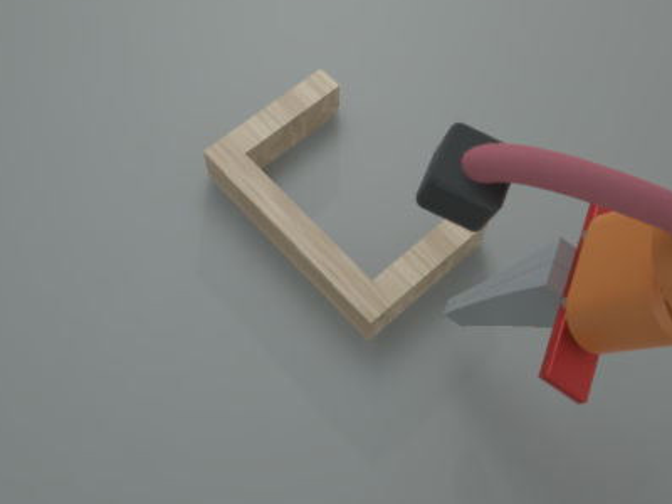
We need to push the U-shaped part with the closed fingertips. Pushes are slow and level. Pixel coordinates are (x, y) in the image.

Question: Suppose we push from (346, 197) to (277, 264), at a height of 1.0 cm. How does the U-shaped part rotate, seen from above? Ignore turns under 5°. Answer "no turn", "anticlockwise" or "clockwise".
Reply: no turn
